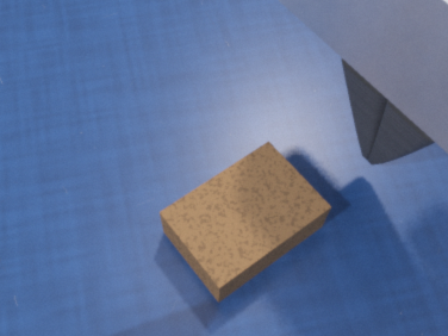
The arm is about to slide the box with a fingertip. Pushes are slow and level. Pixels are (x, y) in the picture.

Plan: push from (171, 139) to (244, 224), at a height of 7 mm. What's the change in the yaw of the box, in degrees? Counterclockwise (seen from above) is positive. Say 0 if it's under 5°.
0
